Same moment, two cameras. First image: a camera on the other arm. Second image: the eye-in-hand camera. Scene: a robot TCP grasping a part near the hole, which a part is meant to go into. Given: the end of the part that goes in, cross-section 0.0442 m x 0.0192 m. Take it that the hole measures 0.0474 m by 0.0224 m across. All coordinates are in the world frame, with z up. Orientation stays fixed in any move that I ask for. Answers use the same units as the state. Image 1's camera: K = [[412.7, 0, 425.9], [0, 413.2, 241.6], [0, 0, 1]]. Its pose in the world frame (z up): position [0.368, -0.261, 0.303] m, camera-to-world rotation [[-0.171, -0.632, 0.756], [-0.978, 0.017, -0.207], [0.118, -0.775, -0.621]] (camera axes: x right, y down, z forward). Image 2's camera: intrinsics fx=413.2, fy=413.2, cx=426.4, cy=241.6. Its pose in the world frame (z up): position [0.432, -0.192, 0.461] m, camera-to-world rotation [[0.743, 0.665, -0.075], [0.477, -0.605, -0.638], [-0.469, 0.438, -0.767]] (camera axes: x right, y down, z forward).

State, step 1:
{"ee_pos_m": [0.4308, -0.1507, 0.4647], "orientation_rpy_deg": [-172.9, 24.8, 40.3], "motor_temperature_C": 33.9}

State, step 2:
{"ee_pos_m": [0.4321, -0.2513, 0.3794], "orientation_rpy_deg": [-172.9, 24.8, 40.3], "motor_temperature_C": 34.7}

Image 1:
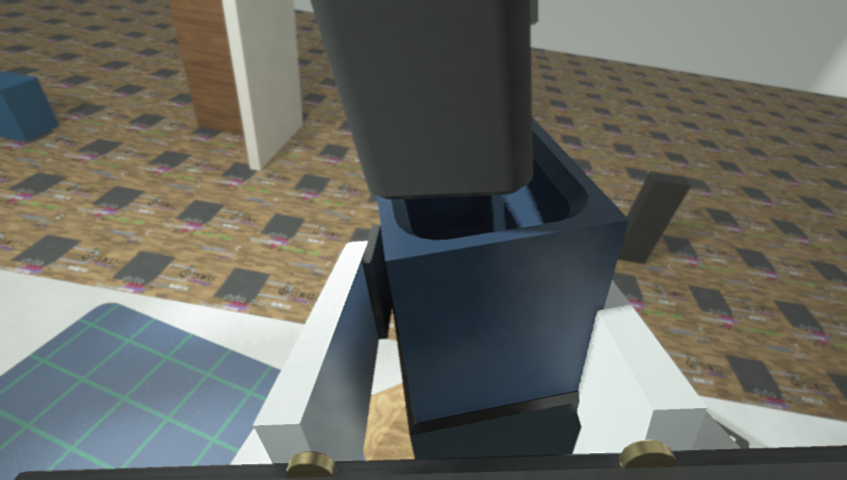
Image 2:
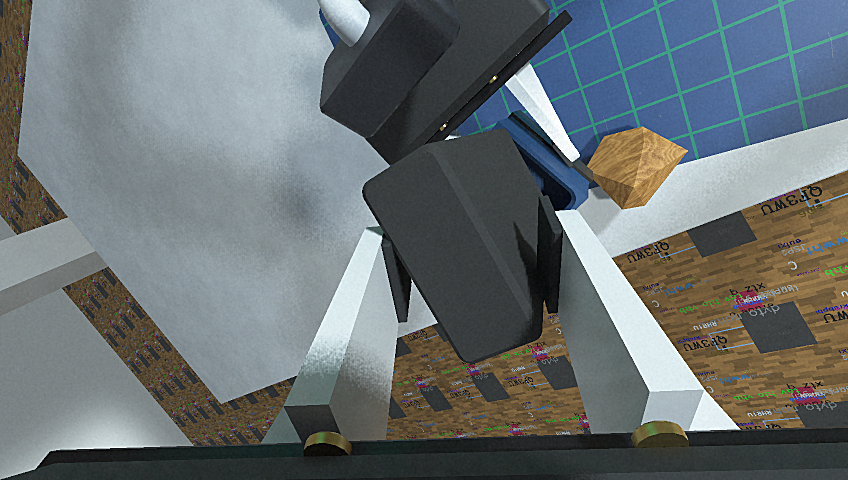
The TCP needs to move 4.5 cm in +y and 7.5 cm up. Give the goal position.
[0.4321, -0.2063, 0.4544]
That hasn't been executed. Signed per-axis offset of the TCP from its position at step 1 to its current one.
[0.0013, -0.1006, -0.0853]
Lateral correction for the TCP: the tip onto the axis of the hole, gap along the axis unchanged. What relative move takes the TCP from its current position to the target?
[0.0058, 0.0000, -0.0001]
